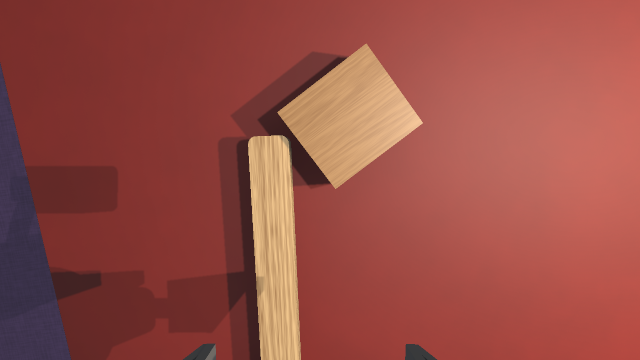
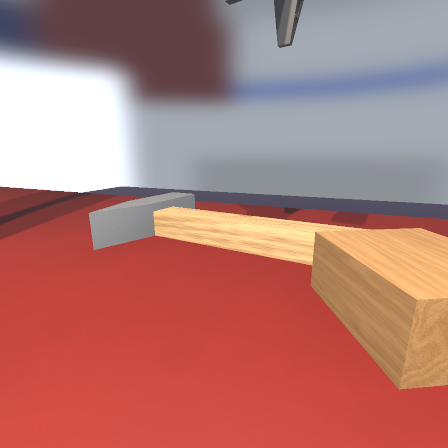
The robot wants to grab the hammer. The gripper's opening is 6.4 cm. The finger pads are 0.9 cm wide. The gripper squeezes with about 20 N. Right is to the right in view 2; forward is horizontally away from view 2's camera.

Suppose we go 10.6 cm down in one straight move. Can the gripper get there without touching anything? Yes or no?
Yes
